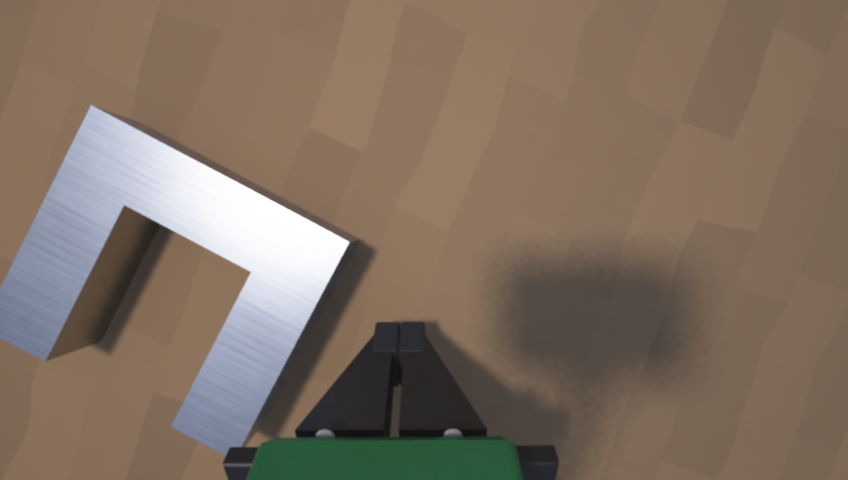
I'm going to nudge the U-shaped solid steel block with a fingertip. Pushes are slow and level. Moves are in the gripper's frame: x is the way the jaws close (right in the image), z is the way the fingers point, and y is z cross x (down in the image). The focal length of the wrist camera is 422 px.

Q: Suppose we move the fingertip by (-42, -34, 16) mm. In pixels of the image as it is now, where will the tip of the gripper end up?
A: (295, 246)

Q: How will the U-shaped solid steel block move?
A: It slides, and turns counterclockwise by about 15° (seen from above).

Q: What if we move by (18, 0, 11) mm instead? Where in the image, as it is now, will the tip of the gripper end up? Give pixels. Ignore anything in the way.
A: (444, 320)

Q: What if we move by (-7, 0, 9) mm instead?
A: (385, 325)

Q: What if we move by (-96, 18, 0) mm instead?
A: (173, 374)

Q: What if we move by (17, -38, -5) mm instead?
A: (446, 262)
